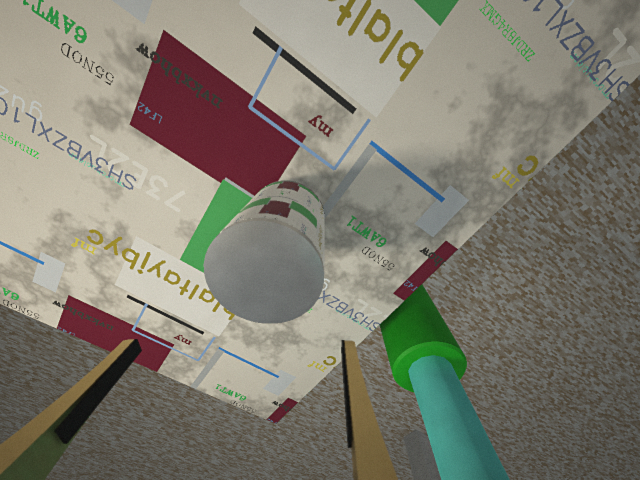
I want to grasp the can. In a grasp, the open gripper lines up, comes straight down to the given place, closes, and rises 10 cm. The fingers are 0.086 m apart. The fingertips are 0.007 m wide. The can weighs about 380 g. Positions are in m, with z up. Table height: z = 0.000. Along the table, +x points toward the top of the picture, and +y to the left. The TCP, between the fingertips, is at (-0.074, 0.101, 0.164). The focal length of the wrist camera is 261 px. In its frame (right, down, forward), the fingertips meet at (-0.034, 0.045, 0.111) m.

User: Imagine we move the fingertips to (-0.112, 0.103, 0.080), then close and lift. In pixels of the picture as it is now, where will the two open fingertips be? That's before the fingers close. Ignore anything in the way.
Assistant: (221, 296) and (331, 296)

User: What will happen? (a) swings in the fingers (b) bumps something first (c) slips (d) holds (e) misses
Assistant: c
